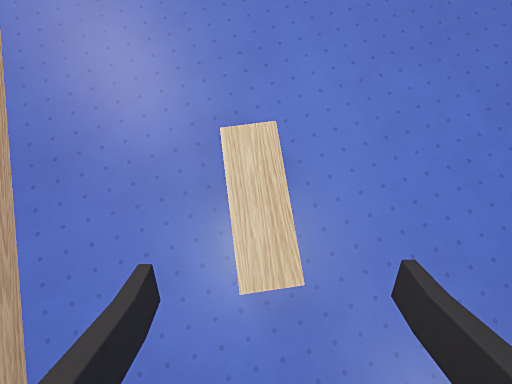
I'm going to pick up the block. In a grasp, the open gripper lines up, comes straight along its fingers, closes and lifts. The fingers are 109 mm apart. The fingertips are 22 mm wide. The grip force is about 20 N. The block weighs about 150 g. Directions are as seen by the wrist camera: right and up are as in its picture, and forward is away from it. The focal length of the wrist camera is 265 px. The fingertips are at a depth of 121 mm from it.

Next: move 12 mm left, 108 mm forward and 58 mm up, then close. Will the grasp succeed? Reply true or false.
true

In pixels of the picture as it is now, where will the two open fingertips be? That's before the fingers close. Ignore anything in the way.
(189, 172) and (315, 170)

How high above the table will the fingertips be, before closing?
29 mm
